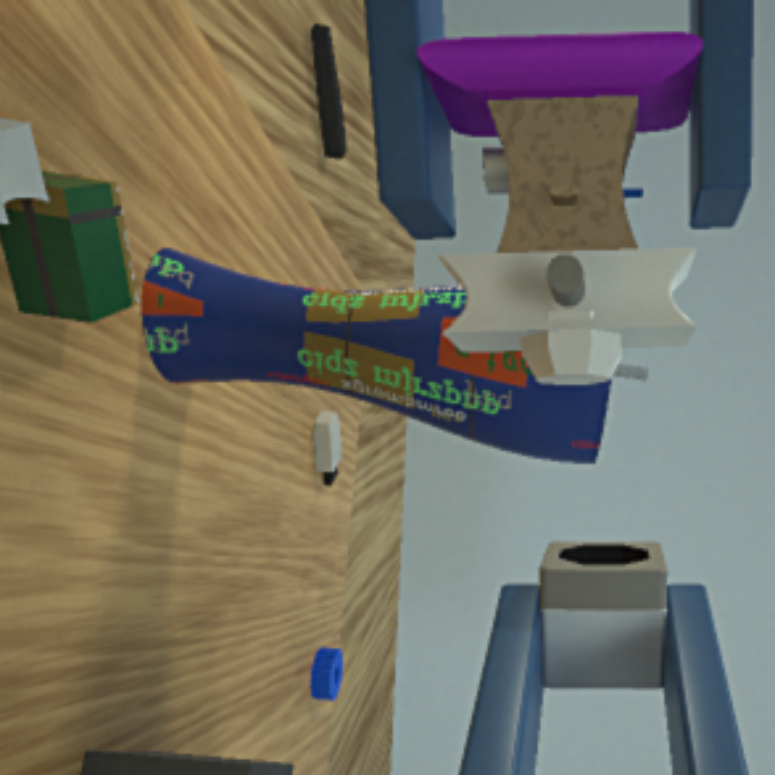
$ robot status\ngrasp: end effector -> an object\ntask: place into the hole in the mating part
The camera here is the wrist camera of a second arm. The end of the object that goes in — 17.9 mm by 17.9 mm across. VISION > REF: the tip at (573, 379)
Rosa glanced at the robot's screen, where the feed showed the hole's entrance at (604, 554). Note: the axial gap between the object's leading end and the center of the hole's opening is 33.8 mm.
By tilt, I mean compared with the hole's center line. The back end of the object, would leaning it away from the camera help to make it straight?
No
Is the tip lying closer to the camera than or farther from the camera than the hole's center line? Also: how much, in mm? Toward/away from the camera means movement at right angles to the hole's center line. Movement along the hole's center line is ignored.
Unclear from this view: somewhere between 7.0 mm closer and 3.0 mm farther. I'd look again from closer, or from another side.
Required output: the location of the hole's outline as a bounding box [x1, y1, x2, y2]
[558, 544, 649, 565]
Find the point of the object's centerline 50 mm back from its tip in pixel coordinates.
(563, 74)
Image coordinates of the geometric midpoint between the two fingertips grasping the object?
(568, 215)
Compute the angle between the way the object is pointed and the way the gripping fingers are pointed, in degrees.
0.0°
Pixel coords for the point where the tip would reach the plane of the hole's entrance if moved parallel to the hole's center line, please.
(574, 558)
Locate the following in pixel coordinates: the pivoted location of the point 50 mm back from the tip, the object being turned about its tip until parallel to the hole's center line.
(570, 53)
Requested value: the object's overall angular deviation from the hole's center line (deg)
8.6°
